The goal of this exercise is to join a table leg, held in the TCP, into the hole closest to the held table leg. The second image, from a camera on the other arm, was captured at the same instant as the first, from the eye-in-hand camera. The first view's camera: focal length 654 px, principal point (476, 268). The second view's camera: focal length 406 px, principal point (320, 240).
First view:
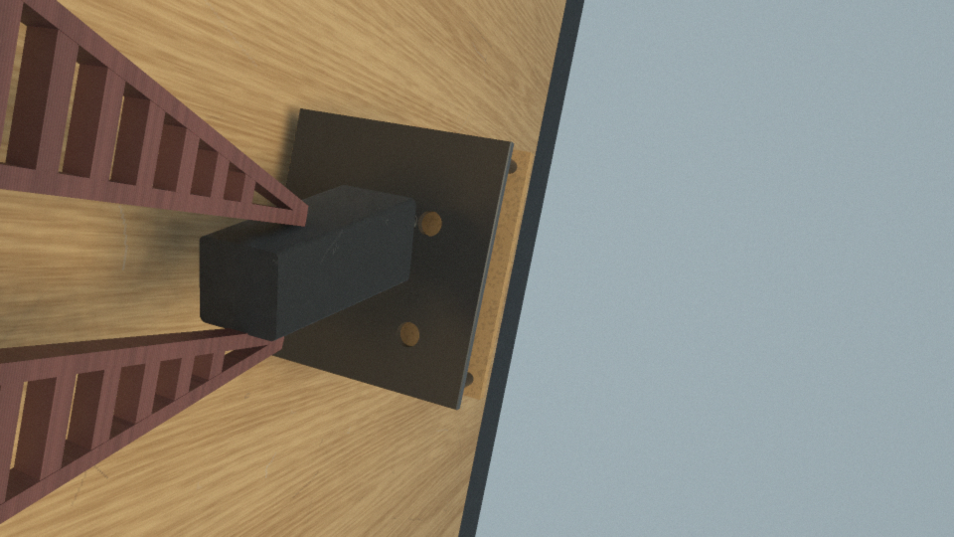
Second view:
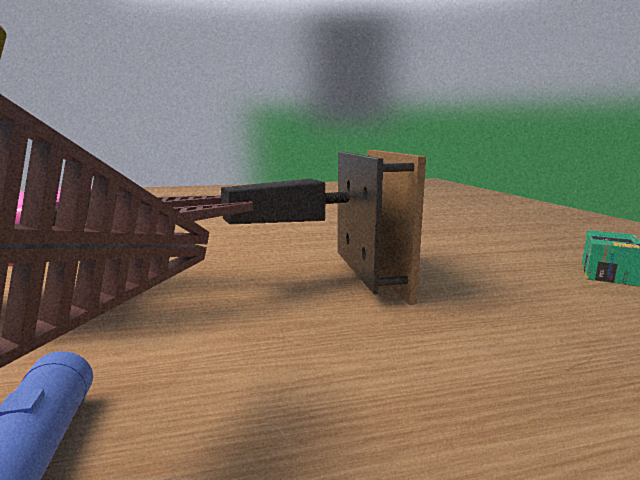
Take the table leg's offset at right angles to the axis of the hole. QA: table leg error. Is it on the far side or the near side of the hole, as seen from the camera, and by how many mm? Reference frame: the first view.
Far side, 8 mm
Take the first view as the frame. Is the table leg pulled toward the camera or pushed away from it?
pushed
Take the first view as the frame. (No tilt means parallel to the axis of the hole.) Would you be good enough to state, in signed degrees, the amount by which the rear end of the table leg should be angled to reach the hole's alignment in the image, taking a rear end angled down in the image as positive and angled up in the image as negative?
-14.4°
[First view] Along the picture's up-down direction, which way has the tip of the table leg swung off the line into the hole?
Upward
